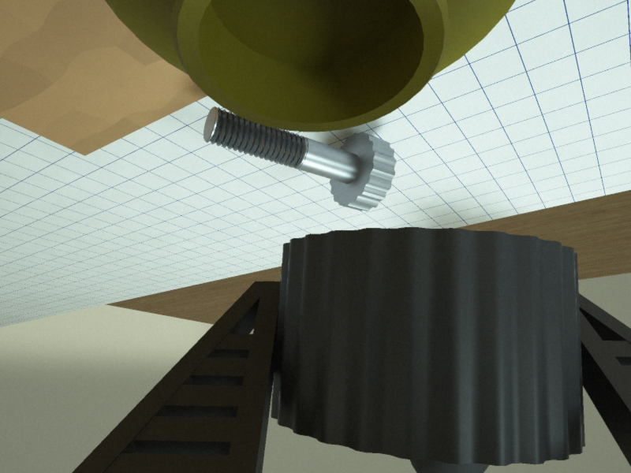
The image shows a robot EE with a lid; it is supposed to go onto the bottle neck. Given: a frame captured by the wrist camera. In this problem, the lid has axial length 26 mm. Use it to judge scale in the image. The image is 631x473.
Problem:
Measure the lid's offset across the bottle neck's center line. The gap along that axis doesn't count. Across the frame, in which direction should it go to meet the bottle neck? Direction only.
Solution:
left
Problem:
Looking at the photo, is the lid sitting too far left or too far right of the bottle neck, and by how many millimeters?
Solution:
Too far right, 15.5 mm
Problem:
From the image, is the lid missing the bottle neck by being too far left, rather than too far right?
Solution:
No
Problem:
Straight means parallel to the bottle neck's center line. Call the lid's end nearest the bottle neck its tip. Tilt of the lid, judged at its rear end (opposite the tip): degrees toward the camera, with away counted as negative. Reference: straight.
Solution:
-10°
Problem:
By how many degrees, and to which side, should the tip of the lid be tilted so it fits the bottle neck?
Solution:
5° to the left
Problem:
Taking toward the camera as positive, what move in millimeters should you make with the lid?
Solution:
20.8 mm
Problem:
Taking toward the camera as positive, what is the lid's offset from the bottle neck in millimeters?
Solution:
-20.8 mm
